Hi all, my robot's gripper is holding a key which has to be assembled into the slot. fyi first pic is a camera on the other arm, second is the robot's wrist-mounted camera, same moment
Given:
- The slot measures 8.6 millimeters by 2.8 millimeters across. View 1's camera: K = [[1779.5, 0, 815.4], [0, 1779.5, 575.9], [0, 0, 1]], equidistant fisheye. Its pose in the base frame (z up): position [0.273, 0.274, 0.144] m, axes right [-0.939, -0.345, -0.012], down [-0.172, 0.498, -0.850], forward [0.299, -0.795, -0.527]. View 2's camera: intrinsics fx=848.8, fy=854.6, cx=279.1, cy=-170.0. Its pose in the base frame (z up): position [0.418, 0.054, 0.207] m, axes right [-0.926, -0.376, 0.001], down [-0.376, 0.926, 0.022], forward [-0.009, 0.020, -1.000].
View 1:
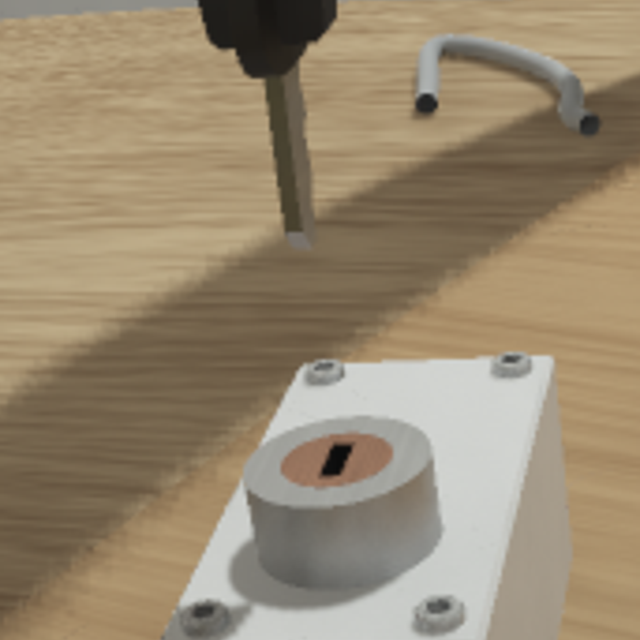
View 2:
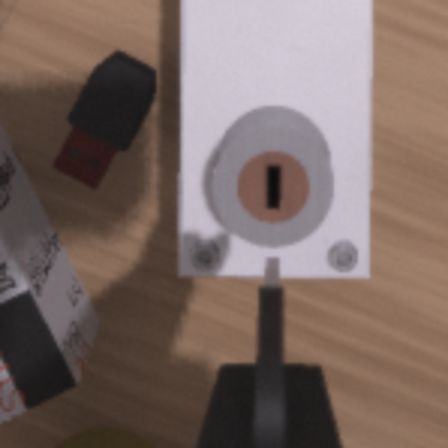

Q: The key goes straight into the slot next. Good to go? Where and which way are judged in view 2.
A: Yes. It's lined up and straight, so slide it straight in.
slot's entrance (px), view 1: [336, 459]
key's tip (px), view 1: [305, 244]
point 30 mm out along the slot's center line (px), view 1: [302, 226]
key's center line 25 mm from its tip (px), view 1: [278, 33]
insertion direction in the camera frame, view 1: [0.01, 0.85, 0.53]
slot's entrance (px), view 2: [273, 187]
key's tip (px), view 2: [272, 265]
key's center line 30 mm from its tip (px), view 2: [270, 395]
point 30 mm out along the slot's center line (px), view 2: [271, 272]
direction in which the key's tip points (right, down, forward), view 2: [0.00, -0.02, 1.00]
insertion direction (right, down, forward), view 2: [0.00, -0.02, 1.00]
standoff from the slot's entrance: 28 mm
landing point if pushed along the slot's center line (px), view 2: [273, 187]
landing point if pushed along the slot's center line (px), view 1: [337, 460]
